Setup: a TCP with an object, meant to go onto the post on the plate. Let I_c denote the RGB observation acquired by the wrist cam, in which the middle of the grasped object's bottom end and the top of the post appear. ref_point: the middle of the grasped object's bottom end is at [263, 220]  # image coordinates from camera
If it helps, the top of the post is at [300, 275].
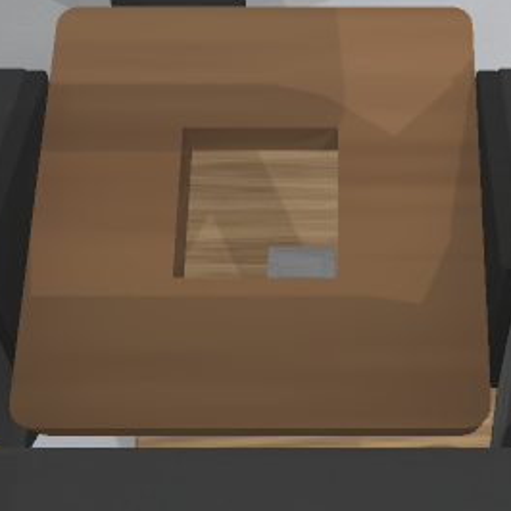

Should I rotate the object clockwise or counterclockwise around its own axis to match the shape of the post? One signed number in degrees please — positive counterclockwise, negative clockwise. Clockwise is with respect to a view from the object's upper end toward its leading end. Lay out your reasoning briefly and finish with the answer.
Across its leading end, its midline runs from [52, 220] to [474, 220]
Matched to the post, that would run from [52, 220] to [474, 220]
So it's rolled about 0°
Answer: 0
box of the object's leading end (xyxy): [26, 35, 484, 436]
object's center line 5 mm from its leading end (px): [259, 205]
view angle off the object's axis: 20°
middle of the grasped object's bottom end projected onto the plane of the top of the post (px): [277, 276]
